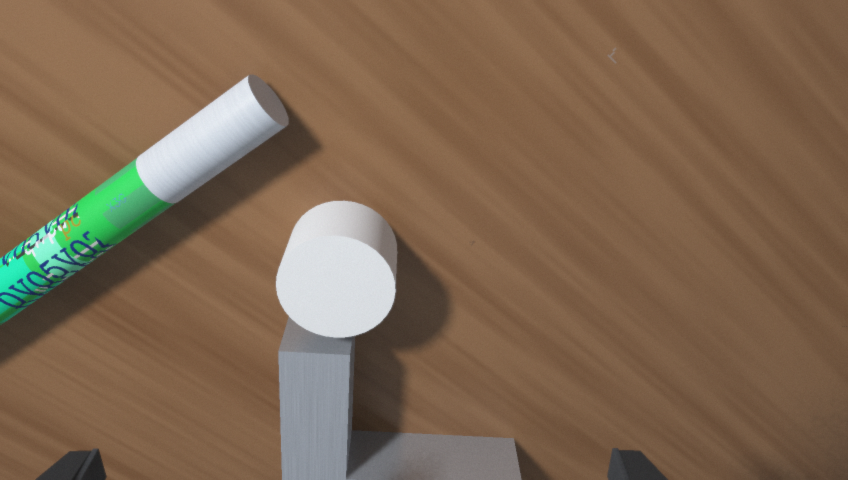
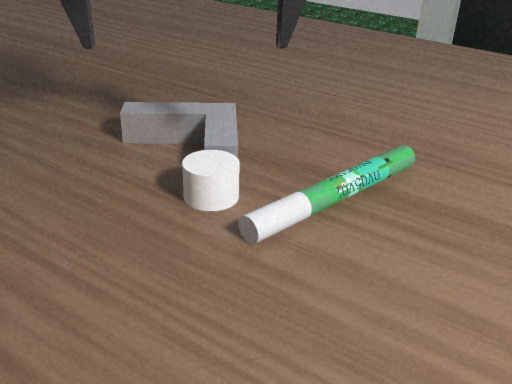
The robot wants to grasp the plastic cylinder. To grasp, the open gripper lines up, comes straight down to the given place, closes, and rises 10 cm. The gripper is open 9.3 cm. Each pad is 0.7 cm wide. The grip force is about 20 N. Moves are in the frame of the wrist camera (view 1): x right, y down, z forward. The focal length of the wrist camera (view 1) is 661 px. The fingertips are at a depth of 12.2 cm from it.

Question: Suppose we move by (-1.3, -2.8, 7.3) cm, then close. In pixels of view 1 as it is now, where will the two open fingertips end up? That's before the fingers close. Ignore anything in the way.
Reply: (179, 281) and (495, 282)

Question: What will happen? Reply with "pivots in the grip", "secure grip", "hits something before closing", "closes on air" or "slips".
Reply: secure grip

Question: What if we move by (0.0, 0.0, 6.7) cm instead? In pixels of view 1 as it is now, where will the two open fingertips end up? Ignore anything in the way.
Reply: (217, 383) and (543, 383)

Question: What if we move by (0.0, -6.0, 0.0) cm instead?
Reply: (103, 134) and (609, 137)
